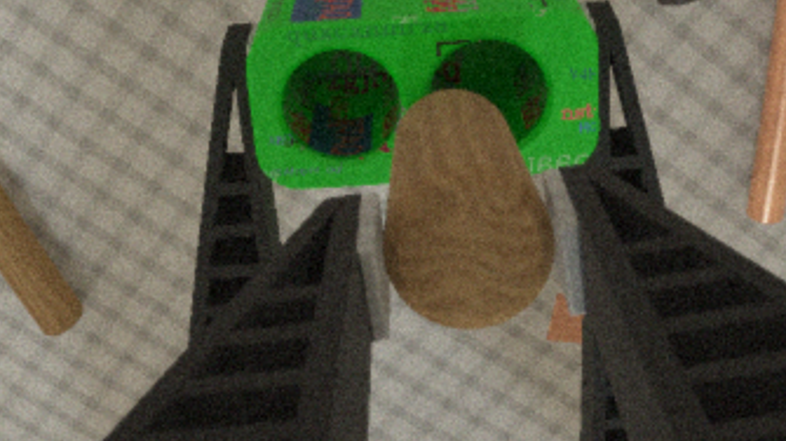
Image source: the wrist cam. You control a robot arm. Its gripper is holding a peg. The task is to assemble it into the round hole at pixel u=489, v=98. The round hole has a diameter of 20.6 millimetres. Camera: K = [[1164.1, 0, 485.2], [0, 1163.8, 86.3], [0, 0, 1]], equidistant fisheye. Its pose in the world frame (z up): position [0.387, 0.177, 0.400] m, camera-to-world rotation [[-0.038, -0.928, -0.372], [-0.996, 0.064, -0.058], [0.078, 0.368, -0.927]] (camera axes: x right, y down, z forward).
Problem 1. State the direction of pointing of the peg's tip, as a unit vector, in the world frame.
[-0.24, -0.01, -0.97]
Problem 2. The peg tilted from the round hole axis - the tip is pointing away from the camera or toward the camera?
away
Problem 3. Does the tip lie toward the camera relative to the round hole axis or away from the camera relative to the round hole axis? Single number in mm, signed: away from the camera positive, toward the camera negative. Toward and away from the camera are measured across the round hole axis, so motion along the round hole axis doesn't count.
6.7
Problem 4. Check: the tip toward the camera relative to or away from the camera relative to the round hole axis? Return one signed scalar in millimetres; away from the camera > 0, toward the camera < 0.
6.7
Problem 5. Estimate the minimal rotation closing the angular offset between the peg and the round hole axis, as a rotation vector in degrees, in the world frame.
[1, -13, 0]
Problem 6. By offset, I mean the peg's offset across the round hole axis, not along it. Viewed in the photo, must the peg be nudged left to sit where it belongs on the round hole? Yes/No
No
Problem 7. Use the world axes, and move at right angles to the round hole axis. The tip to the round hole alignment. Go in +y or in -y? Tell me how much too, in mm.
-y, 6.7 mm
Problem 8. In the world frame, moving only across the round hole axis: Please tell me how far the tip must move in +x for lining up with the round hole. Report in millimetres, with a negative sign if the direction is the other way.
7.5
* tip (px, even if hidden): x=452, y=145
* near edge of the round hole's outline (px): x=479, y=42
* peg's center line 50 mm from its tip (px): x=463, y=215
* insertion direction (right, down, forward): [-0.08, -0.36, 0.93]
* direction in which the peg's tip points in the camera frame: [-0.06, -0.13, 0.99]
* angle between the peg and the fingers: 7 degrees
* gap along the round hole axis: 2.1 mm
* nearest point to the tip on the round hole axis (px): x=490, y=102
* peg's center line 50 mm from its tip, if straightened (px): x=472, y=296
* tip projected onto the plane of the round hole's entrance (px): x=452, y=140
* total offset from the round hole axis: 10.1 mm
